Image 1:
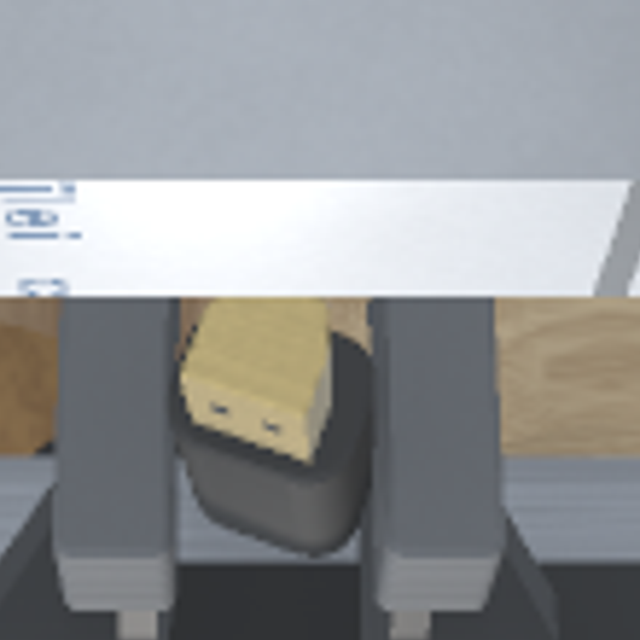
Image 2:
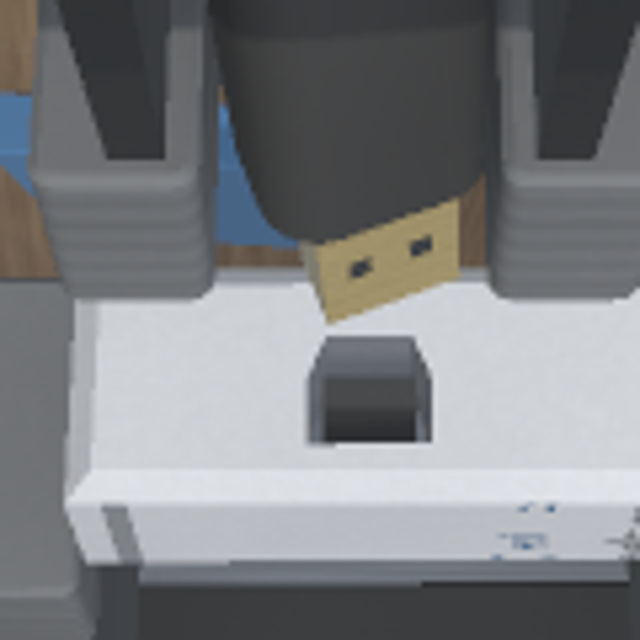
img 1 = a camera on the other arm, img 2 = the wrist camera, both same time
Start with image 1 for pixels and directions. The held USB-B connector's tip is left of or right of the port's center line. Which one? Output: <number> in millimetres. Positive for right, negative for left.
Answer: 0.0

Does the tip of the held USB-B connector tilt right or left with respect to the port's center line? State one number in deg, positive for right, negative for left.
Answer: -3

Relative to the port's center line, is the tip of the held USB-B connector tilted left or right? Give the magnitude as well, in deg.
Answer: left, 3 degrees

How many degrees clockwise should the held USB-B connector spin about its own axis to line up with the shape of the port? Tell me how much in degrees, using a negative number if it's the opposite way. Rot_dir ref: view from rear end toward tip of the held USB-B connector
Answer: 20

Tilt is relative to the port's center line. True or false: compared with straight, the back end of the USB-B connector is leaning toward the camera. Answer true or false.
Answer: false
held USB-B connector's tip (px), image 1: (262, 340)
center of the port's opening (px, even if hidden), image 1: (267, 174)
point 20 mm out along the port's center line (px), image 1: (263, 313)
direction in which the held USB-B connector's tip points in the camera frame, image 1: [-0.05, -0.39, -0.92]
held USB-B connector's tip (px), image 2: (372, 250)
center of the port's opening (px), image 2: (369, 388)
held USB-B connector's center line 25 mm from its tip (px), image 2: (346, 12)
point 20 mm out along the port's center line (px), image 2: (371, 277)
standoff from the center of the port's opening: 24.3 mm
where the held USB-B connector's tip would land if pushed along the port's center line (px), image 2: (369, 389)
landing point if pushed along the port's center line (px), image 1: (267, 175)
